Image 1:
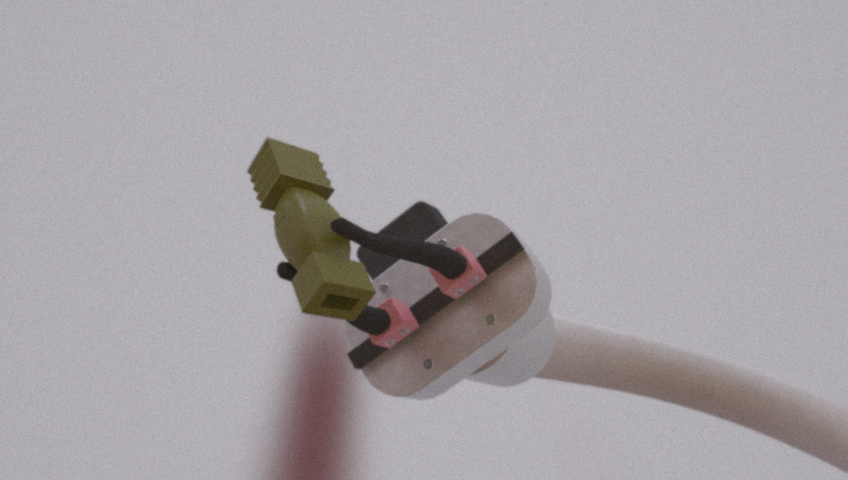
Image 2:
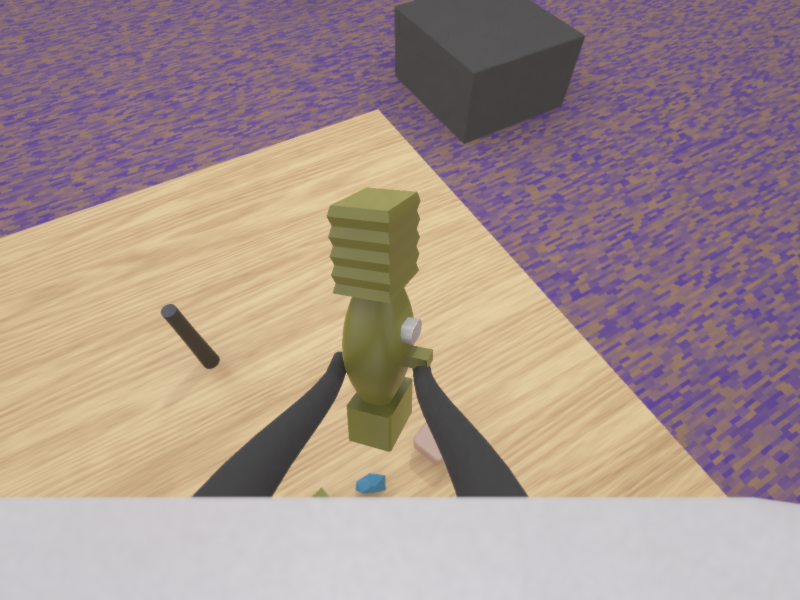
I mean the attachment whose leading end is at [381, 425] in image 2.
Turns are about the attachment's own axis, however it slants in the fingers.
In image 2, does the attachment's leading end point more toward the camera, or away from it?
away
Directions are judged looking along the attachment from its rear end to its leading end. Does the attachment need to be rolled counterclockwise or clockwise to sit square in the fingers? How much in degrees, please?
20.7° counterclockwise
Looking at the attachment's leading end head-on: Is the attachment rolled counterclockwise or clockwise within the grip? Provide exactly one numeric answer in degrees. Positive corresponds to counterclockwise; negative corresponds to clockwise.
20.7
